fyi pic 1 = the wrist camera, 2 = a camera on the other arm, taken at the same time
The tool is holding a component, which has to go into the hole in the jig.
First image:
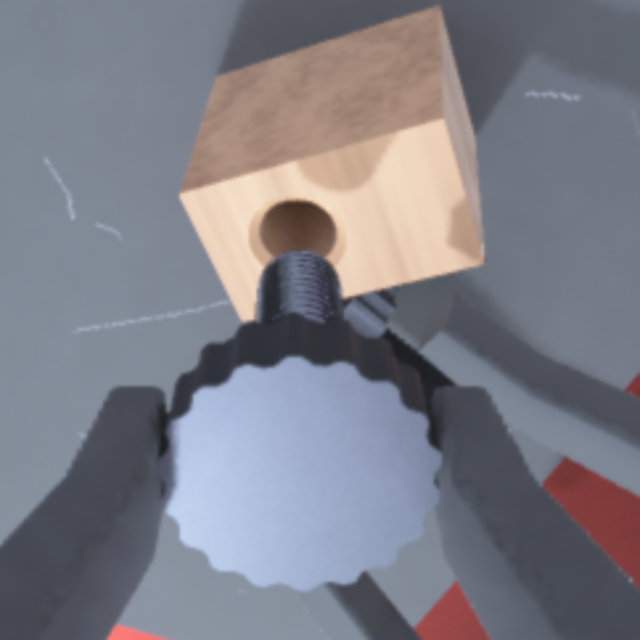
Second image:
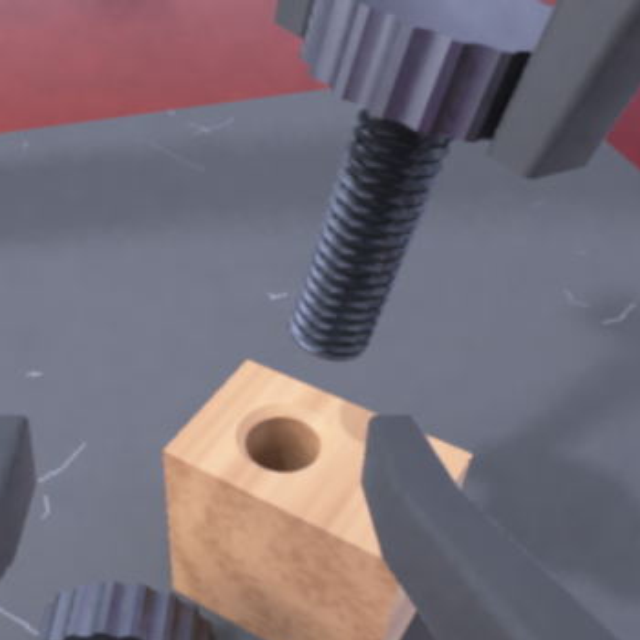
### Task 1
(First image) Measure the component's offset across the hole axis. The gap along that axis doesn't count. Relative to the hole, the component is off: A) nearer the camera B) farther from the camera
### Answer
A
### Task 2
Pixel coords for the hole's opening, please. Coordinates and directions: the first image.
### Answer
(297, 238)
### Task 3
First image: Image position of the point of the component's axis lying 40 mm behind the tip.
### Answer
(299, 450)
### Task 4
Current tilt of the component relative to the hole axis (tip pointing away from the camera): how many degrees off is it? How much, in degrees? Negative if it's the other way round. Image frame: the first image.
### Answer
12
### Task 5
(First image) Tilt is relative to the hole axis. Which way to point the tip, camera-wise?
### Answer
Toward the camera.
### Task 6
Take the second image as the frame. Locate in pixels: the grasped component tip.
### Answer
(327, 336)
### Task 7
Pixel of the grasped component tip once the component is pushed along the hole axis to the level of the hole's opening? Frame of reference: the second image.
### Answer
(315, 430)
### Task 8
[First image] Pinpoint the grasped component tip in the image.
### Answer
(299, 288)
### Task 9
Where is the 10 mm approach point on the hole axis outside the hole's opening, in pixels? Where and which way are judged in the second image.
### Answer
(287, 392)
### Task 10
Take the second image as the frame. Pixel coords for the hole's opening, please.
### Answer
(283, 437)
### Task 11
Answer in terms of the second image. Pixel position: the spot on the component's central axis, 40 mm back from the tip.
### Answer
(432, 53)
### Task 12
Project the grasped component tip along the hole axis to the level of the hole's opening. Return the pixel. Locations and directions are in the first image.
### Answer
(310, 211)
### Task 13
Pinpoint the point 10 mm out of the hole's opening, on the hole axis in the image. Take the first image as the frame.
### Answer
(291, 276)
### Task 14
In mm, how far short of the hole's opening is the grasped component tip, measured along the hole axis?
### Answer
19.5 mm
